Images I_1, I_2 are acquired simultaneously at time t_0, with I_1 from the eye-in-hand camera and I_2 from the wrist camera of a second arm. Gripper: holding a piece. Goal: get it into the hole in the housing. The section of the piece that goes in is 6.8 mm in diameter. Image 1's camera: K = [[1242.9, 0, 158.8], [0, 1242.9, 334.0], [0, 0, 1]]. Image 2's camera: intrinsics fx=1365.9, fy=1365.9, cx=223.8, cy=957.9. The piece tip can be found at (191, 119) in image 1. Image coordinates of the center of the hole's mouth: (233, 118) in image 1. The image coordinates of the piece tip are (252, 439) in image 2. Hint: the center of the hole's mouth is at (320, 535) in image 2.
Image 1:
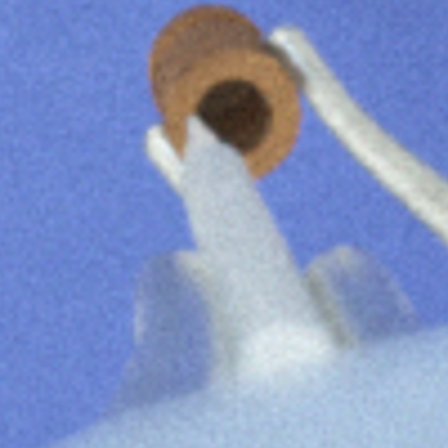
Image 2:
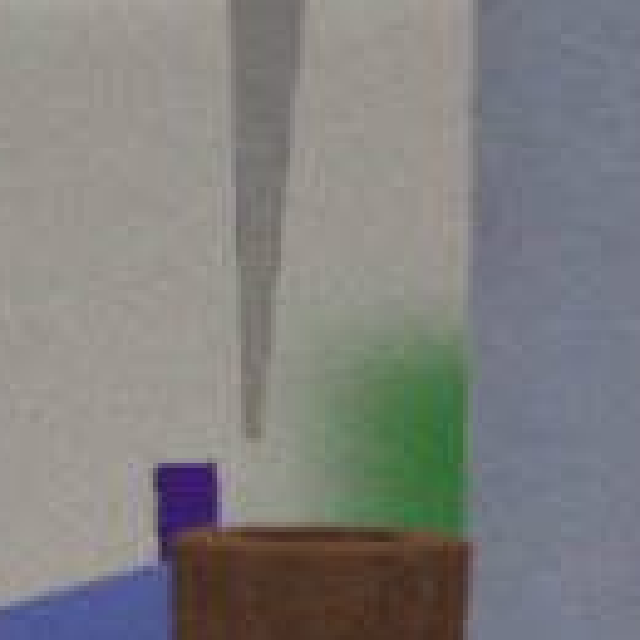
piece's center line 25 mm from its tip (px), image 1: (204, 152)
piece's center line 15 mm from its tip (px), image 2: (259, 221)
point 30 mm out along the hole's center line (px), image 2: (338, 73)
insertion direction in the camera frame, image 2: [-0.01, 0.93, 0.37]
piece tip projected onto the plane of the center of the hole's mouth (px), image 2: (250, 528)
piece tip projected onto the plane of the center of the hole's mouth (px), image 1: (189, 112)
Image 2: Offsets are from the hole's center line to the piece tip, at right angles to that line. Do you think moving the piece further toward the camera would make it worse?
No
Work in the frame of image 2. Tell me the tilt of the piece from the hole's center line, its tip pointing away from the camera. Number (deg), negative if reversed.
0
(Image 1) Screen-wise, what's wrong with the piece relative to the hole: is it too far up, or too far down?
It's too far up on the screen.
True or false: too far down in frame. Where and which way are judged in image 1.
False
